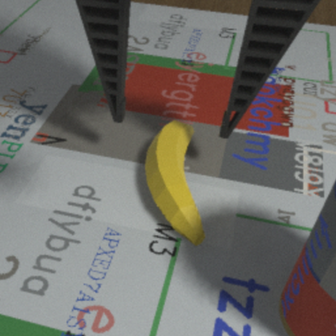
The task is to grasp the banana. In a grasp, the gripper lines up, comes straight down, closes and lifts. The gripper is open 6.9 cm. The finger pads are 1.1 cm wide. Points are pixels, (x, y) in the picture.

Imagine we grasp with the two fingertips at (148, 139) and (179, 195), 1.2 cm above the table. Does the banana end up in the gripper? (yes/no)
no
